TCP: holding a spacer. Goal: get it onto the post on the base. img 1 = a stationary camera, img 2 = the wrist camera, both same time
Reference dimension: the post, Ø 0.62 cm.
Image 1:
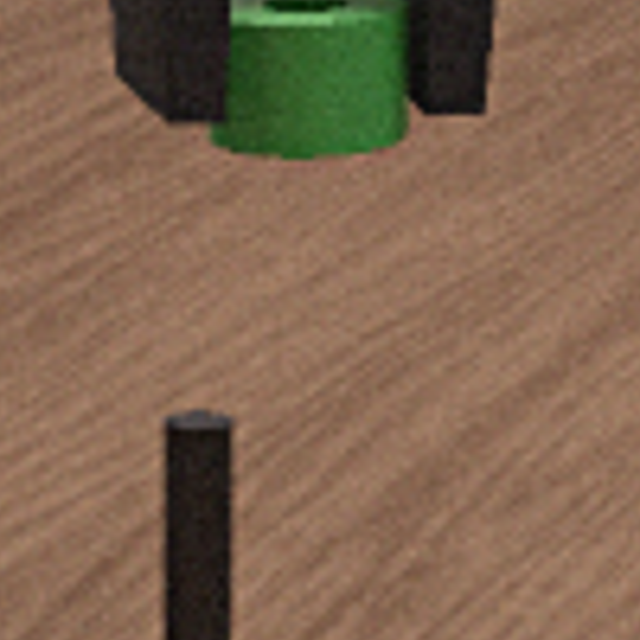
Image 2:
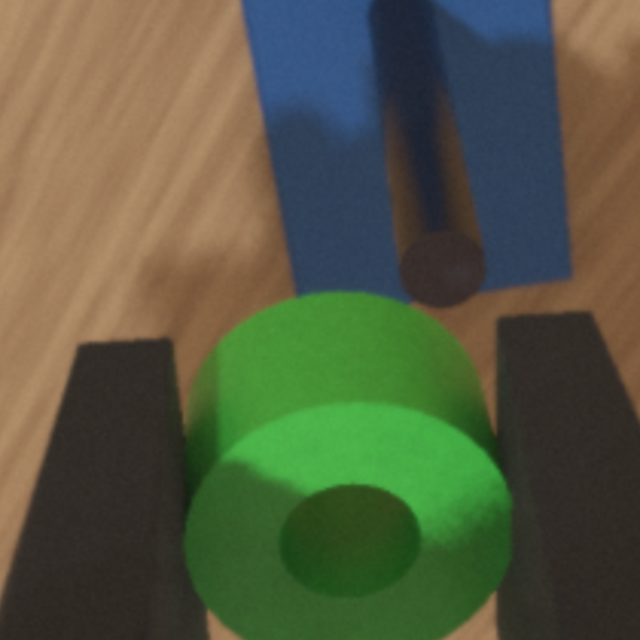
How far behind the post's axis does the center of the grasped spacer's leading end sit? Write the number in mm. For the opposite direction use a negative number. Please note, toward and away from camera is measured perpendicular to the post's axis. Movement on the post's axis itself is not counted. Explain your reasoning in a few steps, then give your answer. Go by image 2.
Image 2: leading end at (335, 421), post at (443, 270)
Image 1: leading end at (307, 136), post at (198, 419)
Let g be the gap along the axis, d the offset away from image 2's camera, and s the offset to the right in image 2
s ≈ -7.8 mm
In image 2 it looks 7.4 mm out along the axis: 0.49 g + 0.87 d + 0.06 s = 7.4
In image 1 it looks 24.1 mm out along the axis: 0.97 g + 0.24 d - 0.07 s = 24.1
Solving: g = 25.6 mm, d = -5.4 mm
Final answer: -5.4

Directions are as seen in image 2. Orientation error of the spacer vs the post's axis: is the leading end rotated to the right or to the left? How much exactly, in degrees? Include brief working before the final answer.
Leading end at (335, 421)
10 mm back along its center line: (348, 526)
If it were straight, that would be at (341, 526)
The difference has a component of 7.1 px to the right
At about 18.99 px/mm, that's 7.1 / 18.99 = 0.4 mm
Its rear end leans asin(0.4 / 10) = 2° that way, so its leading end points to the left
Final answer: left, 2°
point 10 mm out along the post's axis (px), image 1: (200, 307)
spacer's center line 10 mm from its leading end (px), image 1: (305, 20)
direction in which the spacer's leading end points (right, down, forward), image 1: [0.03, 0.93, 0.35]
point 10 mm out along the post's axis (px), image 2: (455, 344)
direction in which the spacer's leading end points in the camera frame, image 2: [-0.06, -0.59, 0.80]
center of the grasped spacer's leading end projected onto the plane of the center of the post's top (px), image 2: (323, 215)
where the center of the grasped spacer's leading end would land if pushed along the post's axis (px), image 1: (303, 429)
